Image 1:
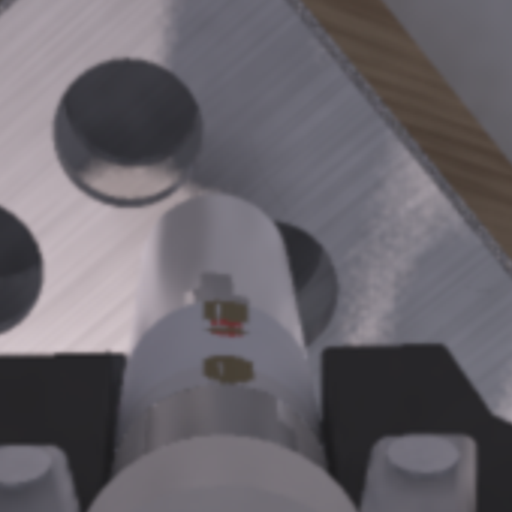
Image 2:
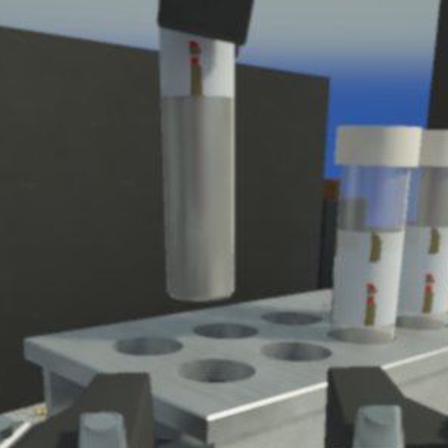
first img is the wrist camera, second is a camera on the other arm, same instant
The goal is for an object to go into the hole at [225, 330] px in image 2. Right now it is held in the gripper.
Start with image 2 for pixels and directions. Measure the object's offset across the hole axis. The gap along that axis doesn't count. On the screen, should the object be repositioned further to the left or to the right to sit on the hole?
It should be repositioned further to the right.
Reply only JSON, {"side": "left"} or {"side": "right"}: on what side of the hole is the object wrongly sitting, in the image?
{"side": "left"}
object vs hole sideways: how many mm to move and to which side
6.3 mm, right
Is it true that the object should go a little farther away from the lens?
Yes
